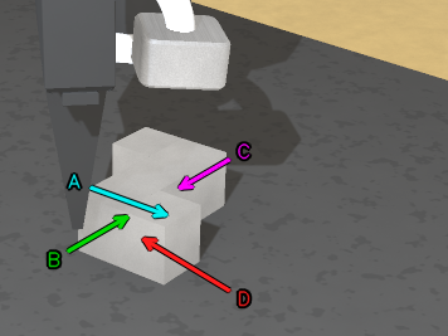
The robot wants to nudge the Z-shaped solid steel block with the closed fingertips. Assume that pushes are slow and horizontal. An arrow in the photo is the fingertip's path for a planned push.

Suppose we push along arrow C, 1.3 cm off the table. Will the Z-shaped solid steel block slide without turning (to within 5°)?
Yes
